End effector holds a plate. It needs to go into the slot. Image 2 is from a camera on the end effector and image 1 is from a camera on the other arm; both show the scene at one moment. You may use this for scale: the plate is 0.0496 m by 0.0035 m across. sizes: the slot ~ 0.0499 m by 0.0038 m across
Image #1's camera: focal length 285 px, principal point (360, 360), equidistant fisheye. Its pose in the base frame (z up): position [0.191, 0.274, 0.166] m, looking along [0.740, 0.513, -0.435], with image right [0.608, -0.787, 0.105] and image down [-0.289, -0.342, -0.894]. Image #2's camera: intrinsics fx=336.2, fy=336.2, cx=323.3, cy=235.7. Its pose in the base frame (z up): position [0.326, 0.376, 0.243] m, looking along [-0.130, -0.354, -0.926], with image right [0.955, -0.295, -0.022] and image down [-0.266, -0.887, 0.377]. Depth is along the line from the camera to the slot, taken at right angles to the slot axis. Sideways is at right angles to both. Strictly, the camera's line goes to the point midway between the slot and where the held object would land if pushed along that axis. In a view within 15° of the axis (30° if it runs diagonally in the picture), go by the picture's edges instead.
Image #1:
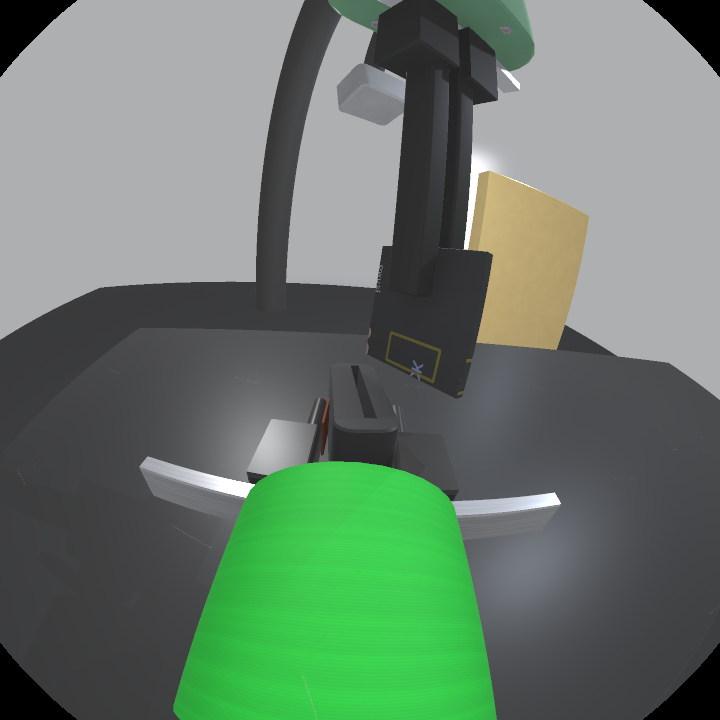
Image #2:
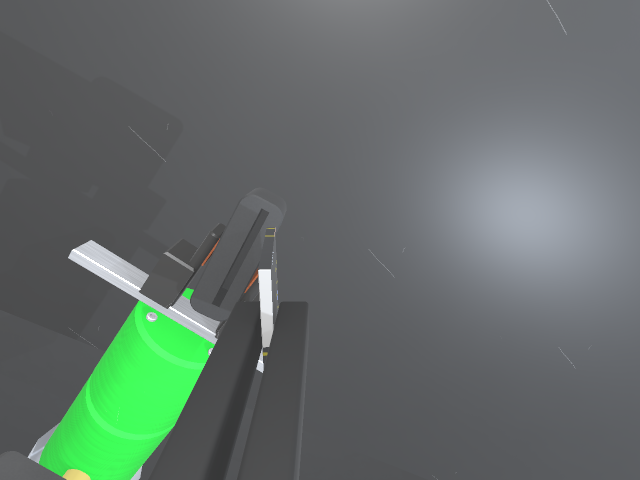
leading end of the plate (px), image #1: (407, 372)
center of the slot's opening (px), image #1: (361, 386)
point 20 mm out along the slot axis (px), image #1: (365, 334)
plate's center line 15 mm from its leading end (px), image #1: (415, 334)
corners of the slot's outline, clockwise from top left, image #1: (350, 365), (358, 365), (376, 418), (364, 418)
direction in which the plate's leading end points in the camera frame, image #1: [-0.15, 0.95, 0.28]
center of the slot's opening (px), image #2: (239, 259)
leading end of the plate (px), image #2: (273, 283)
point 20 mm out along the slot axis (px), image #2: (229, 275)
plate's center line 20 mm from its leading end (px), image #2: (271, 304)
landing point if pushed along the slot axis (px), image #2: (274, 277)
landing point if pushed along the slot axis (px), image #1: (405, 387)

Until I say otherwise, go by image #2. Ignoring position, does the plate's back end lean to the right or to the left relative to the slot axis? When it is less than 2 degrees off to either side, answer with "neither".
right

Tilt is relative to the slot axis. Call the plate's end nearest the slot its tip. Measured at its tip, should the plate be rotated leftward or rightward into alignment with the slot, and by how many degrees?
Rightward, 4°

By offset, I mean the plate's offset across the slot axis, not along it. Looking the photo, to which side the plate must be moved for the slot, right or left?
Left

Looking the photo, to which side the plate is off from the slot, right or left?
Right

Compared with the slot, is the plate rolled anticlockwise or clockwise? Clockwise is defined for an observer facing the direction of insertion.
anticlockwise

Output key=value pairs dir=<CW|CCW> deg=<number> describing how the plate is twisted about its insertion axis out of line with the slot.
dir=CCW deg=29

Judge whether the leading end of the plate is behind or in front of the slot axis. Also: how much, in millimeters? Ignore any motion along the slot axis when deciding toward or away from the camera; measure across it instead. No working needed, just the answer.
1.8 mm behind

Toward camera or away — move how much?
1.8 mm toward the camera.

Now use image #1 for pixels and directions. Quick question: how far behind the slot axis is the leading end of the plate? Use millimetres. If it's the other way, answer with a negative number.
3.7

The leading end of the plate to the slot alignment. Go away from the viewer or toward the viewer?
toward

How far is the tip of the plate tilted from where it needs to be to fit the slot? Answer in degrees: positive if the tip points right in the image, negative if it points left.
-4°

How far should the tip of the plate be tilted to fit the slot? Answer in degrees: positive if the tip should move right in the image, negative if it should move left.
+4°
